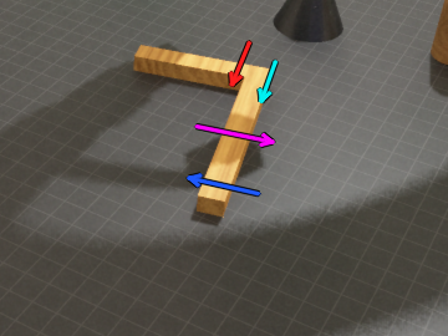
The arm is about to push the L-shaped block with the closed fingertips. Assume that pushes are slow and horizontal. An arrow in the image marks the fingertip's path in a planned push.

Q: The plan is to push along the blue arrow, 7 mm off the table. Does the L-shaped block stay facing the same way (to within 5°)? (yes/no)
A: no
